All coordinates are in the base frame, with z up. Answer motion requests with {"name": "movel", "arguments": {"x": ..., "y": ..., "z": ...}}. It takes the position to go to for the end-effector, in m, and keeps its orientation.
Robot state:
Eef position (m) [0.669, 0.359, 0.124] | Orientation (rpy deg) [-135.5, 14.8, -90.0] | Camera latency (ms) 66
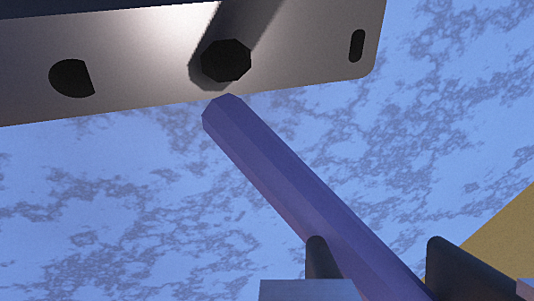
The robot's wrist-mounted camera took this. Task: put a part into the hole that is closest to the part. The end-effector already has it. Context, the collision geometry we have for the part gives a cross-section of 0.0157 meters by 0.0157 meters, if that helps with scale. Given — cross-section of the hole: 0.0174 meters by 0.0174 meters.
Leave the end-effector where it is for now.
{"name": "movel", "arguments": {"x": 0.669, "y": 0.359, "z": 0.124}}
